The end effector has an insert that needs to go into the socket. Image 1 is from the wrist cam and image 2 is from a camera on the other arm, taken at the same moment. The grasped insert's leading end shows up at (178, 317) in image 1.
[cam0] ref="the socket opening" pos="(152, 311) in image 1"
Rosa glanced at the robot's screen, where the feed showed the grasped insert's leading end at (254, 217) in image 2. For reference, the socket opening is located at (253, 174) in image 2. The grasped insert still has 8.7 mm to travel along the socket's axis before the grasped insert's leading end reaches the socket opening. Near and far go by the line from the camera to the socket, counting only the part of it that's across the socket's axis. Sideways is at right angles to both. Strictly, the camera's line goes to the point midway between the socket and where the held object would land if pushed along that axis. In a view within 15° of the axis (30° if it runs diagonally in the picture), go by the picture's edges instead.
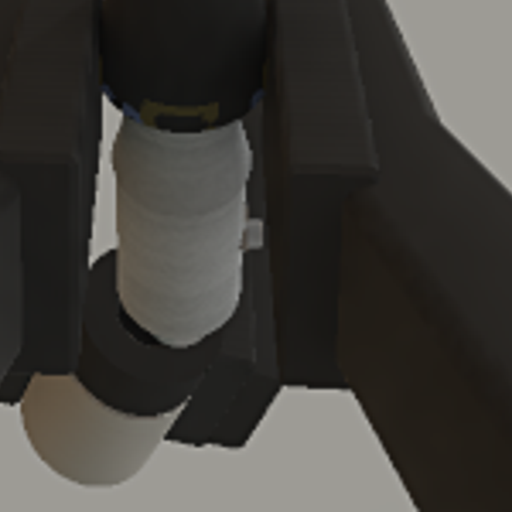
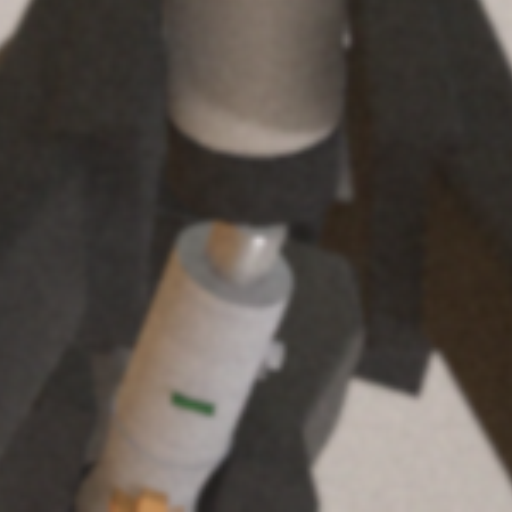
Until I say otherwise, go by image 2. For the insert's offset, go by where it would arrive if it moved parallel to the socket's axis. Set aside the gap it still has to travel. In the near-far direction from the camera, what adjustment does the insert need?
Move it nearer the camera.
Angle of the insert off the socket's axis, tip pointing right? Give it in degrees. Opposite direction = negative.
18
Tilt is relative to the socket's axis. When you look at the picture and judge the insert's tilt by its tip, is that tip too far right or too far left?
The tip is too far right.
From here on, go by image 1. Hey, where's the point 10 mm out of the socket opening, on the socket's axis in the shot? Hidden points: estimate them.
(182, 261)
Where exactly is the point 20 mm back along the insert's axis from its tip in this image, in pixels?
(180, 196)
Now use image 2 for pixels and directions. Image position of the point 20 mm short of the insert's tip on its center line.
(190, 374)
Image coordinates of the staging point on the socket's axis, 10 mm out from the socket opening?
(252, 265)
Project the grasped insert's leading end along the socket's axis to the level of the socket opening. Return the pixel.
(254, 140)
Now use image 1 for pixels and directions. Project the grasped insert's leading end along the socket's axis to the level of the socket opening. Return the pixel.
(151, 360)
